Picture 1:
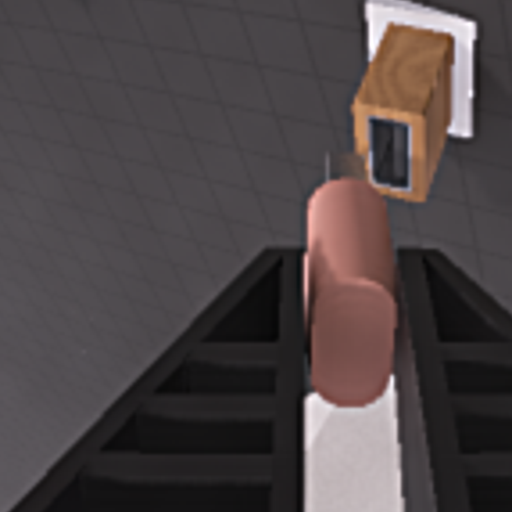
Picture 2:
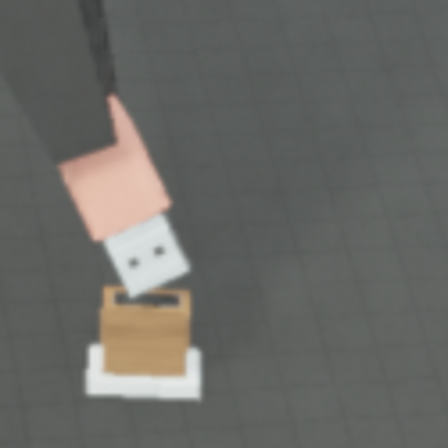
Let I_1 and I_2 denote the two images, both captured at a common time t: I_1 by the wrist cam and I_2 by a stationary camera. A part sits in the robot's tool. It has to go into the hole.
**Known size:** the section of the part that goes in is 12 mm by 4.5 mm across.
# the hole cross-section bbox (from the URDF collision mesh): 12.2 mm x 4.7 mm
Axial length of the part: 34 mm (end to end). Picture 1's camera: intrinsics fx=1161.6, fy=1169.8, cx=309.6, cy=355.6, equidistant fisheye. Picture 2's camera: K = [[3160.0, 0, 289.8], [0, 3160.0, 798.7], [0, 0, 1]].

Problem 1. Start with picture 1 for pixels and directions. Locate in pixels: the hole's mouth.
x=390, y=154

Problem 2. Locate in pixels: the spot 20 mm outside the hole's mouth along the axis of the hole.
x=340, y=288

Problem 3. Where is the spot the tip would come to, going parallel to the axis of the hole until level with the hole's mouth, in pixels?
x=358, y=161

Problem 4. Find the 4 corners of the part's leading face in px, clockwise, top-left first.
x=326, y=151, x=364, y=152, x=359, y=244, x=322, y=243

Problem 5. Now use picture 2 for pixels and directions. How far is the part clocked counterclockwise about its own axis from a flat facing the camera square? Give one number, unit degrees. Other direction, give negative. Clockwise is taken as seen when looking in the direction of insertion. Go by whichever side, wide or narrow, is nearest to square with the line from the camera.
-11

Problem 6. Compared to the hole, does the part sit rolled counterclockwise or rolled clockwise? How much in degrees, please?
Clockwise, 2°

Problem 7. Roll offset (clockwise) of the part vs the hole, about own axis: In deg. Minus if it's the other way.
+2

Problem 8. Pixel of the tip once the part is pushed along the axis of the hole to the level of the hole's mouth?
x=160, y=311

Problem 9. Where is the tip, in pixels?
x=161, y=282

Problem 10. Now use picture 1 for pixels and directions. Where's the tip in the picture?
x=343, y=198

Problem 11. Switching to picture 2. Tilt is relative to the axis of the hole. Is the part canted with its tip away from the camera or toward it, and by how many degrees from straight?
Tip toward the camera, 21°

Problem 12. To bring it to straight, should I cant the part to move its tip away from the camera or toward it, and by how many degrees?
Tip away from the camera, 21°

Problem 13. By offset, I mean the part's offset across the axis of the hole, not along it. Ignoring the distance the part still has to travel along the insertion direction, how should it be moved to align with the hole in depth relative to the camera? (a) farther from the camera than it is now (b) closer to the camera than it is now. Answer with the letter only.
a

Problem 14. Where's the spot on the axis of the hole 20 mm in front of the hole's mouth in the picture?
x=150, y=203

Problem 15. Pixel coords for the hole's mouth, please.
x=146, y=299

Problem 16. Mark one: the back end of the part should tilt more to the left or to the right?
right

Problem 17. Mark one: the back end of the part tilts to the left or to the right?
left

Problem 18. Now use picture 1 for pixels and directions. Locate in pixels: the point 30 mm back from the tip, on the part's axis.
x=351, y=322
